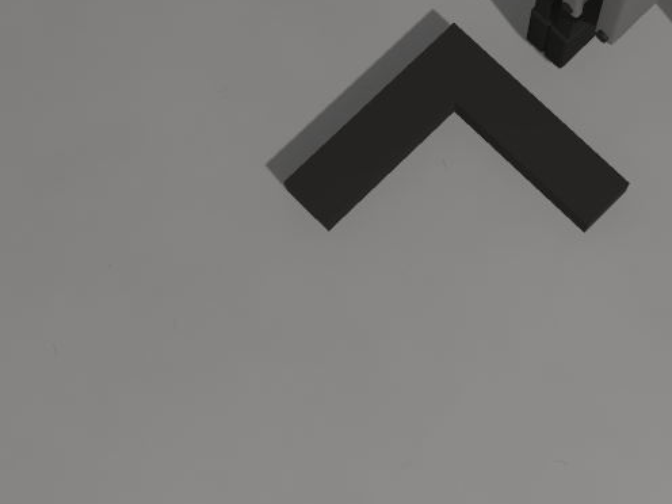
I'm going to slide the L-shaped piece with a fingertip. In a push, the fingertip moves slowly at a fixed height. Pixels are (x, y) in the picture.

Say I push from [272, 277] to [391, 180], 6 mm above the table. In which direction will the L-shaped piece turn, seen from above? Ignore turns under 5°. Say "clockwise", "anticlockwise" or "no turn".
no turn
